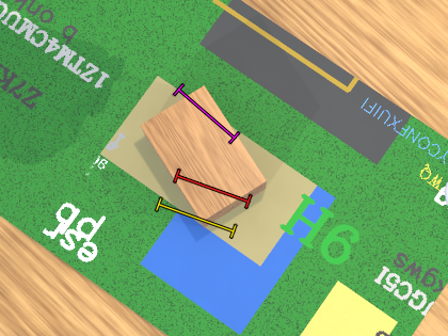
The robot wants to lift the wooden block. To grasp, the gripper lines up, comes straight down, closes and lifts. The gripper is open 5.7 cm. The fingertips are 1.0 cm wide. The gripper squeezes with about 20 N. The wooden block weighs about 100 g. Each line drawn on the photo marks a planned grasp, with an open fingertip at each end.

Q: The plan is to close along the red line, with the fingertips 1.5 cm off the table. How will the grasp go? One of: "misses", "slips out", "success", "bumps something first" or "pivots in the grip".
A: bumps something first
